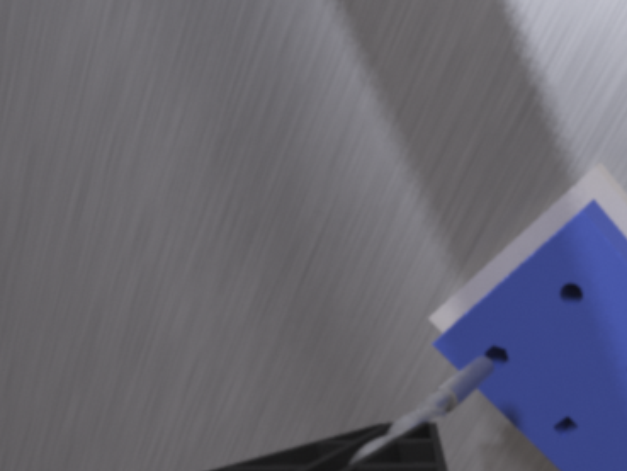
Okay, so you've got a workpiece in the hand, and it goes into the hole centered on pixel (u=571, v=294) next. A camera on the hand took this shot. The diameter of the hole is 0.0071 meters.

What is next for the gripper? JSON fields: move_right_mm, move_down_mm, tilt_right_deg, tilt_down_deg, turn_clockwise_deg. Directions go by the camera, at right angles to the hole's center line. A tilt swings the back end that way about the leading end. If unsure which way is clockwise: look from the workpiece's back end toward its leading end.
{"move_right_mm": 24.3, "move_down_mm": -17.4, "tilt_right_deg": -2, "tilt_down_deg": 8, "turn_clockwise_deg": 0}
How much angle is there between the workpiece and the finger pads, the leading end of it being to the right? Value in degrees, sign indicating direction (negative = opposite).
0
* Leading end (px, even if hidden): [483, 366]
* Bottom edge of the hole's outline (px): [572, 305]
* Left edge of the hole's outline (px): [559, 294]
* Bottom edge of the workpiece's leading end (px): [484, 375]
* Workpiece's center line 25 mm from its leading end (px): [456, 389]
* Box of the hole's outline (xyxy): [559, 283, 582, 305]
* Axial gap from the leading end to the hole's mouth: 17.0 mm
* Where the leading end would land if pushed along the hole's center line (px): [499, 346]
